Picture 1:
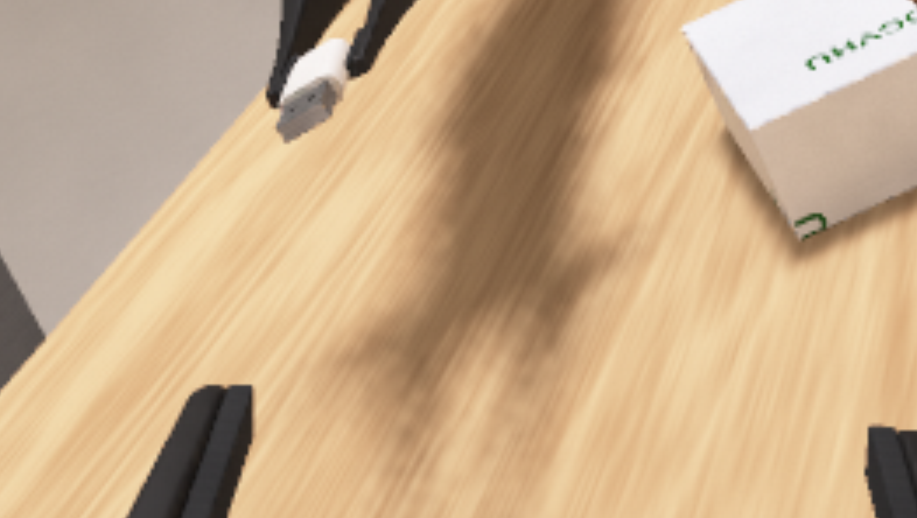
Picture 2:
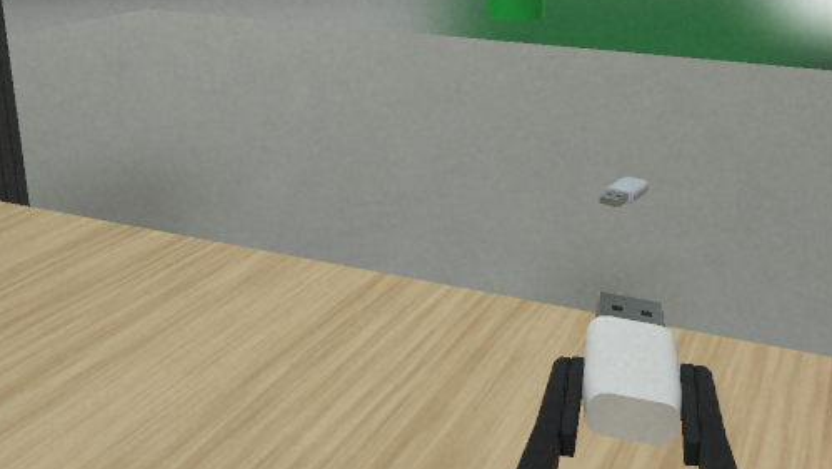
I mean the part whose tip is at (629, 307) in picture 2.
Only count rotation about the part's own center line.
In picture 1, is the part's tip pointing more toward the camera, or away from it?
Toward
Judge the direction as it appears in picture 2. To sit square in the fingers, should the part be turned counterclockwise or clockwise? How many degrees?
8.9° counterclockwise
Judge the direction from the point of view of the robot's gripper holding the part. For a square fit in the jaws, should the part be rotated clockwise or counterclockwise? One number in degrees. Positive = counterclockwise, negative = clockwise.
8.9
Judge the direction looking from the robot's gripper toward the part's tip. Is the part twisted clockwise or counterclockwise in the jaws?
Clockwise
